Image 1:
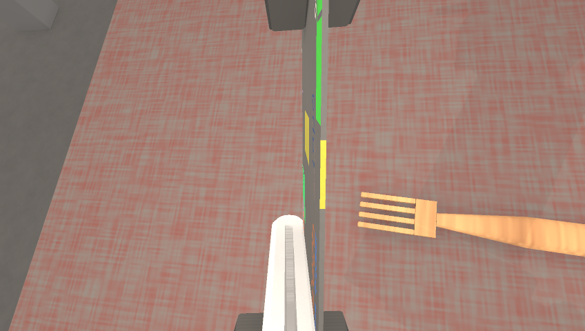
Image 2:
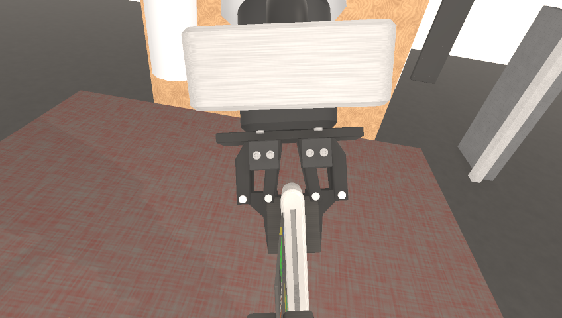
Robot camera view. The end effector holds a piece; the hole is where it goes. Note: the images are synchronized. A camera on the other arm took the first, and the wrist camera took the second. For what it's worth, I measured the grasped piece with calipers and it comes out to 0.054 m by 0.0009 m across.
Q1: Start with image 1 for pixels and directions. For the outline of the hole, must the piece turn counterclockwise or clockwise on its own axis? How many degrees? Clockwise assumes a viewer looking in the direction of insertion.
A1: 0°
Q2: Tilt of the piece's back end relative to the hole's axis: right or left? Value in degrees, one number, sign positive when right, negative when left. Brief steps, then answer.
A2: Tip at (309, 270)
50 mm back along its center line: (310, 84)
If it were straight, that would be at (310, 84)
The difference has a component of 0.3 px left
At about 4.35 px/mm, that's 0.3 / 4.35 = 0.1 mm
Its back end leans asin(0.1 / 50) = 0° that way
=> 0
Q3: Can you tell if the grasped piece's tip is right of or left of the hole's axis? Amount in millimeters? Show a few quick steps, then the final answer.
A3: Tip at (309, 270), hole at (289, 272)
Gap along the axis ≈ 0.2 mm
Pushed straight in, it lands at (309, 271)
Its miss has a component of 20.1 px right
Scale that way ≈ 3.62 px/mm
Offset = 20.1 / 3.62 = 5.6 mm
=> 5.6 mm right
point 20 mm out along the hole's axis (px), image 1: (288, 205)
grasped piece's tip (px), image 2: (284, 262)
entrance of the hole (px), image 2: (295, 261)
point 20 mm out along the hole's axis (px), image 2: (296, 277)
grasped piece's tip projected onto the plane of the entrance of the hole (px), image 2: (284, 262)
